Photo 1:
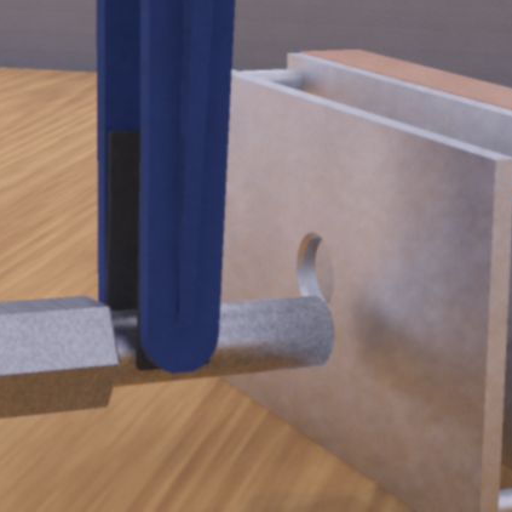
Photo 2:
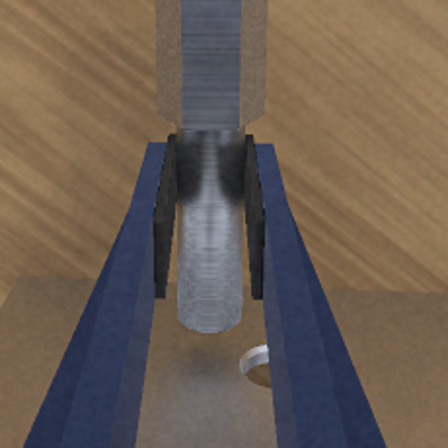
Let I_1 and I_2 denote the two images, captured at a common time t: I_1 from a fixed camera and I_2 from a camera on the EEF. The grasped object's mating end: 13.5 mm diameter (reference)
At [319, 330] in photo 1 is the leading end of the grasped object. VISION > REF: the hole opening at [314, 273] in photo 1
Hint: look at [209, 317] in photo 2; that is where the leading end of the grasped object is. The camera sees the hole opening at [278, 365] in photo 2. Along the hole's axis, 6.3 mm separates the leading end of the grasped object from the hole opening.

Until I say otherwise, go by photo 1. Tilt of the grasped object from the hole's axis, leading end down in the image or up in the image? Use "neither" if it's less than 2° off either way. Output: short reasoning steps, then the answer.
Leading end at [319, 330]
50 mm back along its center line: [69, 353]
If it were straight, that would be at [68, 360]
The difference has a component of 7.0 px up in the image
At about 5.68 px/mm, that's 7.0 / 5.68 = 1.2 mm
Its back end leans asin(1.2 / 50) = 1° that way, so its leading end points down in the image
So: neither

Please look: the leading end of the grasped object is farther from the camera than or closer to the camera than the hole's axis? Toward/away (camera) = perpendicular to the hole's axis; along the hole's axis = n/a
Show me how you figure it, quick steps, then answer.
Photo 1: leading end at [319, 330], hole at [314, 273]
Photo 2: leading end at [209, 317], hole at [278, 365]
Let g be the gap along the axis, d the offset away from photo 1's camera, and s the offset downward in photo 1
s ≈ 11.1 mm
In photo 1 it looks 0.3 mm out along the axis: 0.89 g + 0.45 d - 0.01 s = 0.3
In photo 2 it looks -14.9 mm across the axis (right is positive): 0.94 d - 0.34 s = -14.9
Solving: g = 6.4 mm, d = -11.8 mm
So: Closer

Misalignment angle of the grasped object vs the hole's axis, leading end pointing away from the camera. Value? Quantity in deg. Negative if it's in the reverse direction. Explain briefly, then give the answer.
Leading end at [319, 330]
50 mm back along its center line: [69, 353]
If it were straight, that would be at [68, 360]
The difference has a component of 1.5 px closer to the camera
At about 1.82 px/mm, that's 1.5 / 1.82 = 0.8 mm
Its back end leans asin(0.8 / 50) = 1° that way, so its leading end points farther from the camera
So: +1

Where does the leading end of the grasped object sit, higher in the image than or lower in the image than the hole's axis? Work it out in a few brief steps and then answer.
Leading end at [319, 330], hole at [314, 273]
Gap along the axis ≈ 6.3 mm
Pushed straight in, it lands at [348, 326]
Its miss has a component of 57.3 px down in the image
Scale that way ≈ 5.15 px/mm
Offset = 57.3 / 5.15 = 11.1 mm
So: Lower

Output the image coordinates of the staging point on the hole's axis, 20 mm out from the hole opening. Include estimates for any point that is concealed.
[222, 282]

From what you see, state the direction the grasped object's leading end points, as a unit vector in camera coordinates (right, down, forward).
[0.88, -0.03, 0.48]

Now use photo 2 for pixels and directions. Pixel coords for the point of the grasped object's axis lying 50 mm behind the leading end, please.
[211, 88]

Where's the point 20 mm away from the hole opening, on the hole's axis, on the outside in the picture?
[282, 277]

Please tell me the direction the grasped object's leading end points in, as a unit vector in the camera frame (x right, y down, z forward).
[-0.01, 0.95, 0.32]

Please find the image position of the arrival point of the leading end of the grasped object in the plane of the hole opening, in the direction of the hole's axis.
[209, 343]
